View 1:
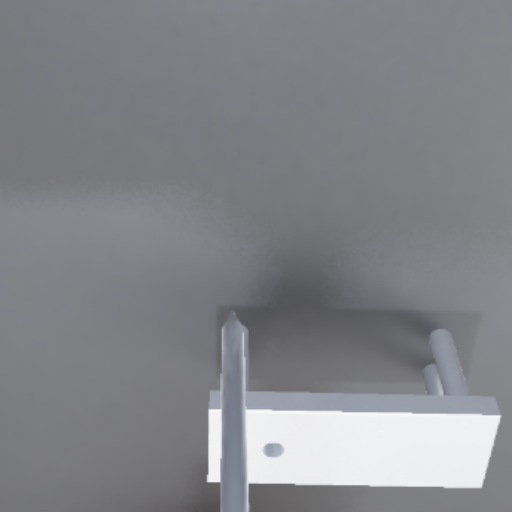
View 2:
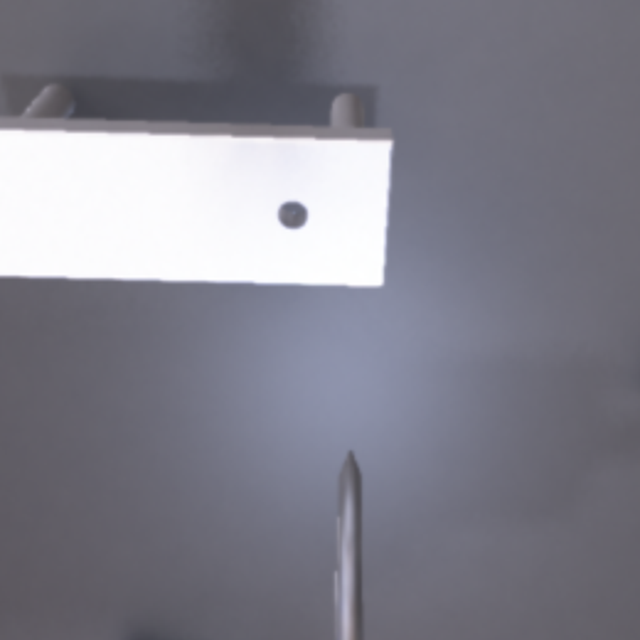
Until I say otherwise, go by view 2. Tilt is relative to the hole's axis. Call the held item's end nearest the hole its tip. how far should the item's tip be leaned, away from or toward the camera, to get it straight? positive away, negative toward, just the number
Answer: +7°

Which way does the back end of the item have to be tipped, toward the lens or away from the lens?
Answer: Toward the lens

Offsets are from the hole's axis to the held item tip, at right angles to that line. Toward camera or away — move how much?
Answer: 38 mm toward the camera.

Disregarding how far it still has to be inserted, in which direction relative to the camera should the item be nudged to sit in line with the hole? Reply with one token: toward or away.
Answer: toward

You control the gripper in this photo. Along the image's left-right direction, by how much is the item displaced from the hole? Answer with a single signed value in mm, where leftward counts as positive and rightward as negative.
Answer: -10 mm

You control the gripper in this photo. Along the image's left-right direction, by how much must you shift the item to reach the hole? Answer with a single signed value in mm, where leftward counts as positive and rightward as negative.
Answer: +10 mm

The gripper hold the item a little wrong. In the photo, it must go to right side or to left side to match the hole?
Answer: Left side
